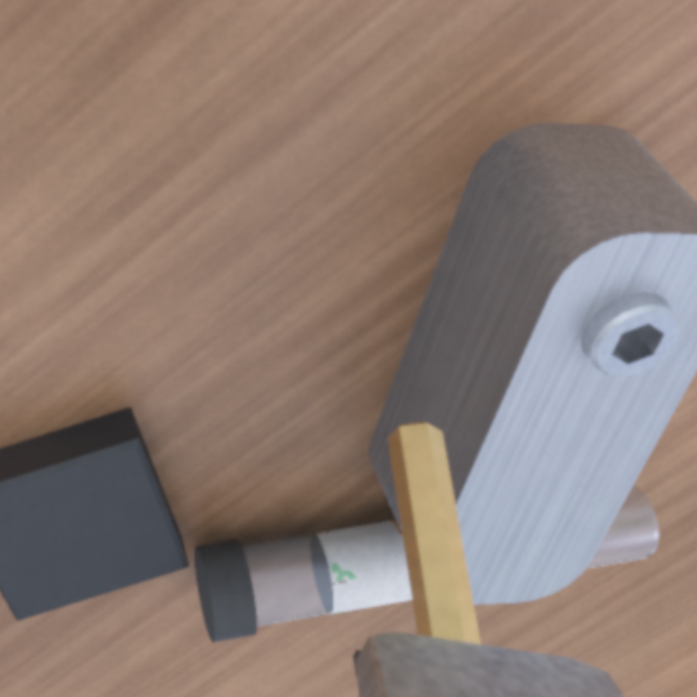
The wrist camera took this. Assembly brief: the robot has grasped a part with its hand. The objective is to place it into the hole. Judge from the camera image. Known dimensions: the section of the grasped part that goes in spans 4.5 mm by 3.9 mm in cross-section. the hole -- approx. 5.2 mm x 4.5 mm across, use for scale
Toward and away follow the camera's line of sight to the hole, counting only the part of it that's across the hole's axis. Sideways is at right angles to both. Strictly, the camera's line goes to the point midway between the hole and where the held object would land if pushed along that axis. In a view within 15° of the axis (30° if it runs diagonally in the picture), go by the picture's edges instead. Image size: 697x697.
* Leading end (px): x=414, y=431
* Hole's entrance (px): x=638, y=344
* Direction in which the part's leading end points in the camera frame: [0.00, -0.80, 0.61]

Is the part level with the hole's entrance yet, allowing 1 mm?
No
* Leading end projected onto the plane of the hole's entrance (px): x=379, y=360

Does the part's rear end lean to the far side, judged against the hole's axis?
Yes

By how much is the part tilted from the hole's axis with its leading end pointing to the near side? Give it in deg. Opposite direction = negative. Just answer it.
+10

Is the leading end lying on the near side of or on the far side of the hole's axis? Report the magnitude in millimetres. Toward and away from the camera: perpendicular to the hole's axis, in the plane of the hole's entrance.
Near side, 15.3 mm

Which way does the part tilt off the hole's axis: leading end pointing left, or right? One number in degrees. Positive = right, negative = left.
+17

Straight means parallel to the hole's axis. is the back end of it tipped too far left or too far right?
left

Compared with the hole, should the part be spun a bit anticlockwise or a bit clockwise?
anticlockwise

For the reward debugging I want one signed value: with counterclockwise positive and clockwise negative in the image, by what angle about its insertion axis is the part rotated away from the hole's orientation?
-5°
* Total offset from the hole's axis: 25.6 mm
